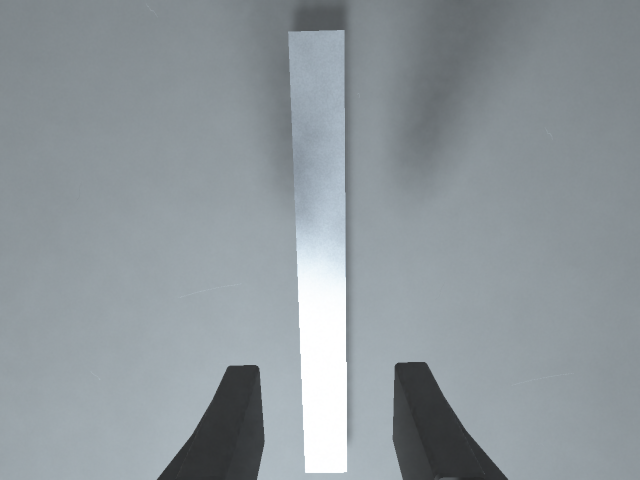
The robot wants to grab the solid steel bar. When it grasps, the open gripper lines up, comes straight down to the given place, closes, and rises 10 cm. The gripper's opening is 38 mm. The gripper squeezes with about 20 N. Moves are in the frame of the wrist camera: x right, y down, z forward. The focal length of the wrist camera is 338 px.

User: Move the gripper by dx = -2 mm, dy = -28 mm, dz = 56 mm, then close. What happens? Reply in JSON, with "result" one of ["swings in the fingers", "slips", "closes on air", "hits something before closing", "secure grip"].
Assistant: {"result": "secure grip"}
